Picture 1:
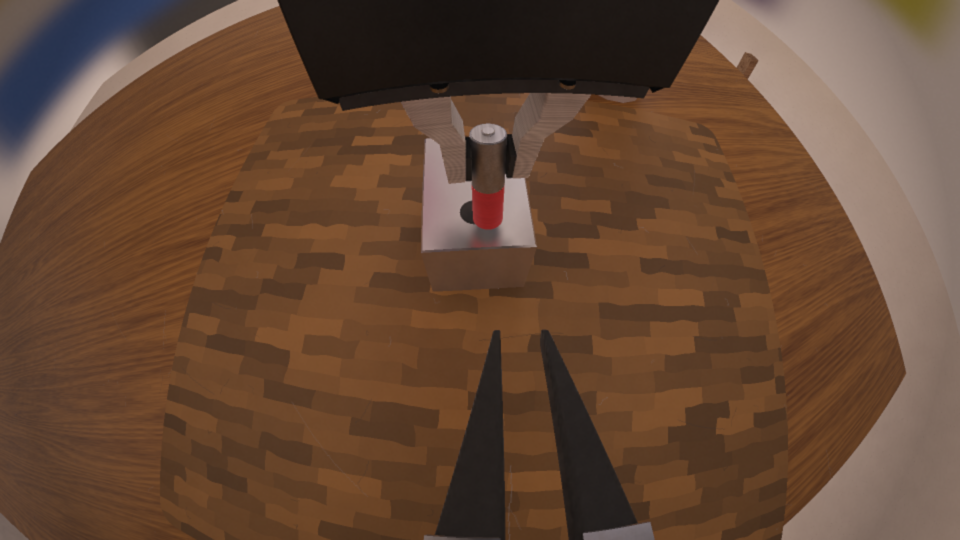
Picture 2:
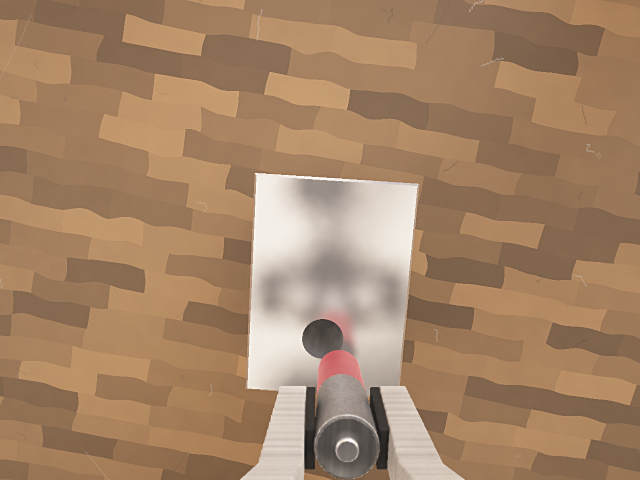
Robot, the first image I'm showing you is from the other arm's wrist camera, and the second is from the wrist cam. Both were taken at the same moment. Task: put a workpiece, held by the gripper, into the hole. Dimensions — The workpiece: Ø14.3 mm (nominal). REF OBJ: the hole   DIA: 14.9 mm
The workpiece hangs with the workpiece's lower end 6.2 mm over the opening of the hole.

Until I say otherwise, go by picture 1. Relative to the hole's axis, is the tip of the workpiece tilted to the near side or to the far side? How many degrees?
near side, 7.2 degrees
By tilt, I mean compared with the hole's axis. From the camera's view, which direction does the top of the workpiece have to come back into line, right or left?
Right
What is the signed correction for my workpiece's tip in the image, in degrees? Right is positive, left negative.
-1.6°
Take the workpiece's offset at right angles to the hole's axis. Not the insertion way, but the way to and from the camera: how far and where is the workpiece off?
7.9 mm too close to the camera
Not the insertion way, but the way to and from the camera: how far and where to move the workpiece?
7.9 mm farther from the camera
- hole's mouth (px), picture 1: [474, 211]
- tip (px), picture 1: [487, 218]
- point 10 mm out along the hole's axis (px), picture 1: [474, 200]
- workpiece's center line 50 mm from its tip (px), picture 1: [488, 133]
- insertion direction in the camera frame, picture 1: [-0.01, 0.42, 0.91]
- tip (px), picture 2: [338, 370]
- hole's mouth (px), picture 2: [322, 339]
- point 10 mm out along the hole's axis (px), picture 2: [322, 350]
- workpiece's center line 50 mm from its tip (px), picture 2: [347, 448]
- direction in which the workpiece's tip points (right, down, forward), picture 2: [0.01, 0.00, 1.00]
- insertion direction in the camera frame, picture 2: [0.00, -0.13, 0.99]
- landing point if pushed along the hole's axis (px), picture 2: [338, 362]
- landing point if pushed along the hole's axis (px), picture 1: [487, 225]
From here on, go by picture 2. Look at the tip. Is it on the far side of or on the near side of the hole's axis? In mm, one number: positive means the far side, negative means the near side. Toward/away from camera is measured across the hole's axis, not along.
9.1
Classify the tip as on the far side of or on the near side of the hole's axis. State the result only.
far side
